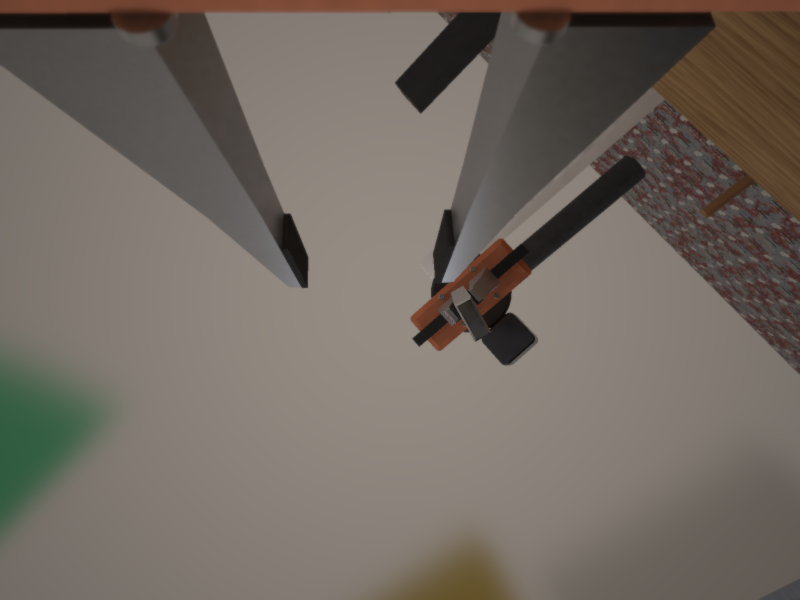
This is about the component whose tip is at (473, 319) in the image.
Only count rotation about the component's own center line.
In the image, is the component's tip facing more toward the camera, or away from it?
toward

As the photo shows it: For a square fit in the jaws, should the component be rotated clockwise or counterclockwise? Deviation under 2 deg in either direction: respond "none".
counterclockwise

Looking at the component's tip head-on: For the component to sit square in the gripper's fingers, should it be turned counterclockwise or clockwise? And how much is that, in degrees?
counterclockwise, 13 deg
